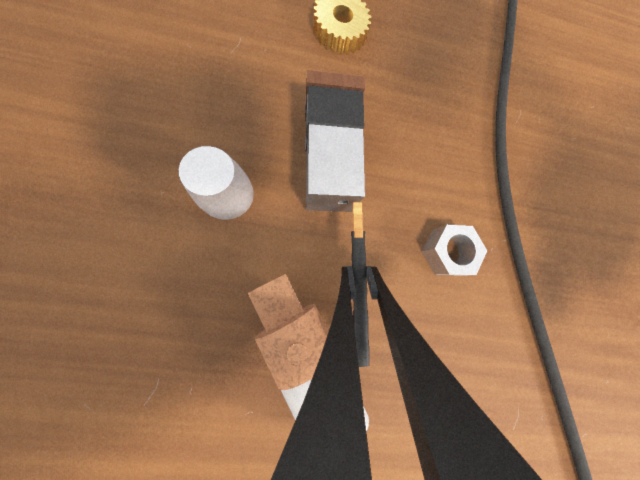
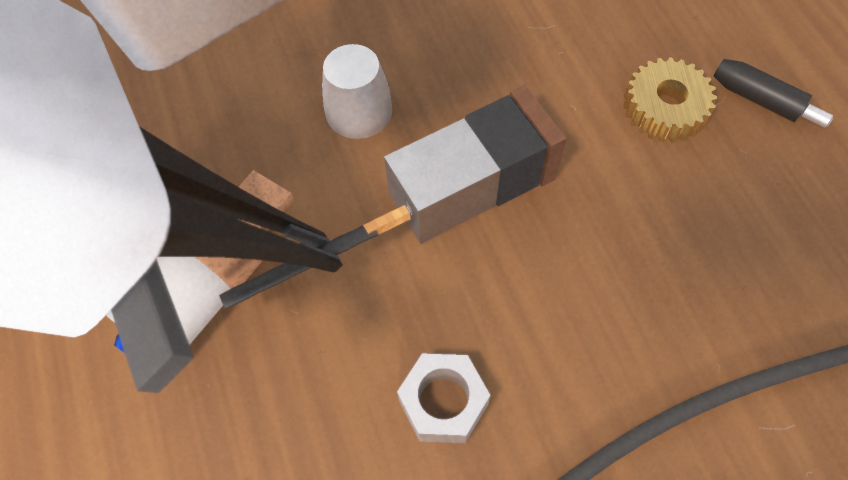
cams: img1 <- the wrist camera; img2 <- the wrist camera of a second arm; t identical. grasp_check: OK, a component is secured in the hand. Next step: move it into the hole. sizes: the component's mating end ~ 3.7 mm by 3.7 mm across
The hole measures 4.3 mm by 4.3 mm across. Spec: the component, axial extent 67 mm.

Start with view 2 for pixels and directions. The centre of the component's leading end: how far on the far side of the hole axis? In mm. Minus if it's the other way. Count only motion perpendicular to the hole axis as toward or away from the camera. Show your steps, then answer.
View 2: tip at [407, 212], hole at [408, 207]
View 1: tip at [357, 203], hole at [343, 202]
Let g be the gap along the axis, d the offset away from view 2's camera, and s the offset downward in view 2
s ≈ 1.3 mm
In view 2 it looks 1.0 mm out along the axis: 0.98 g + 0.19 d = 1.0
In view 1 it looks 6.1 mm across the axis (right is positive): -0.61 d + 0.79 s = 6.1
Solving: g = 2.6 mm, d = -8.3 mm
So: -8.3
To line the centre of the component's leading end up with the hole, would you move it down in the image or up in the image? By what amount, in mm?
Up, 1.3 mm
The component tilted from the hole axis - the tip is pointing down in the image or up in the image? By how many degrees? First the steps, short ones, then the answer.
Tip at [407, 212]
50 mm back along its center line: [272, 277]
If it were straight, that would be at [273, 279]
The difference has a component of 1.8 px up in the image
At about 3.07 px/mm, that's 1.8 / 3.07 = 0.6 mm
Its tail end leans asin(0.6 / 50) = 1° that way, so its tip points down in the image
So: Down, 1 degree
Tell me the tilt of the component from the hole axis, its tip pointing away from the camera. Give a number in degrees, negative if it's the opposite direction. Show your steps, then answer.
If it were straight, the component would be seen about 79° from end-on
It's seen about 78° from end-on
Its tail end leans 79 - 78 = 1° toward the camera, so its tip points away from the camera
So: 1
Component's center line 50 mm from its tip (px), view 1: [360, 319]
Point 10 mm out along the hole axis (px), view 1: [343, 222]
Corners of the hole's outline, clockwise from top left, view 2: [405, 199], [411, 209], [411, 214], [406, 205]
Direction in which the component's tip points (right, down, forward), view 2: [0.87, -0.44, 0.22]
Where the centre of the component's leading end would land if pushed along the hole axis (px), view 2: [414, 208]
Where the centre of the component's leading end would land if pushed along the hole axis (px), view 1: [357, 198]
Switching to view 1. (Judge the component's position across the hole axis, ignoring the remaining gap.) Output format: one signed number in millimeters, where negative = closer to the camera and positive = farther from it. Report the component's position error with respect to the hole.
-5.7
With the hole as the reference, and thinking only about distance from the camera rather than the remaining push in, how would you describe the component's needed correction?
Further from the camera
